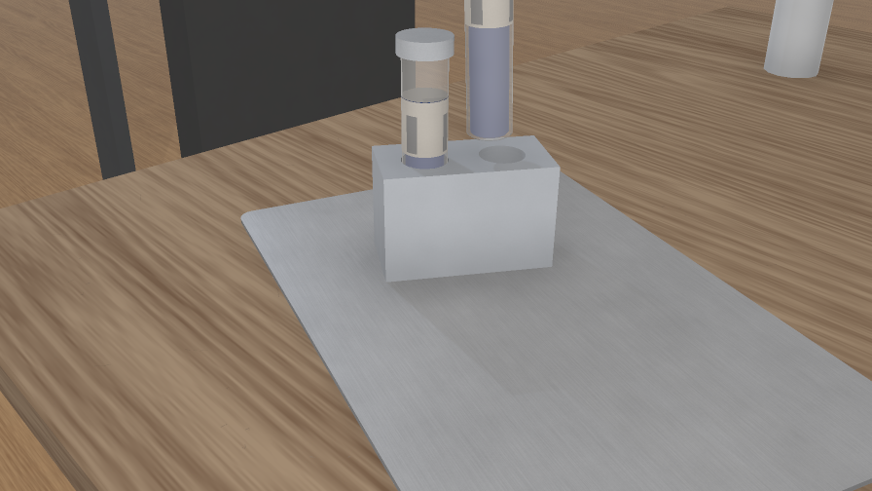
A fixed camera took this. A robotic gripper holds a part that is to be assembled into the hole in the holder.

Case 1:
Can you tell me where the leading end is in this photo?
[489, 133]
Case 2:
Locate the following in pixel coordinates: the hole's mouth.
[502, 154]
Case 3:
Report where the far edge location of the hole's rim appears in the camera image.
[502, 145]
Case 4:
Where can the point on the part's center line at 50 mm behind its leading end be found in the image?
[489, 40]
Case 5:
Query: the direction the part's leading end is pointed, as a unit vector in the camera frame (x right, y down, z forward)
[0.04, 0.88, 0.48]
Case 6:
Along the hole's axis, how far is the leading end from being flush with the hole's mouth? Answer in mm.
11.9 mm
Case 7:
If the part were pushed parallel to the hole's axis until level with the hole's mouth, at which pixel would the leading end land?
[488, 154]
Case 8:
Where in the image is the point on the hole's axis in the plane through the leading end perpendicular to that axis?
[503, 133]
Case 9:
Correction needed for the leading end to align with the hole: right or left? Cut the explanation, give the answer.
Right
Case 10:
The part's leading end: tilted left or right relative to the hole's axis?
Right
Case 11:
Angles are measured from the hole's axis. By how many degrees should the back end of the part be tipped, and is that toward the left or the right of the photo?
2°, toward the right.
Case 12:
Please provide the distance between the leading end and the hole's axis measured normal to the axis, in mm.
7.2 mm
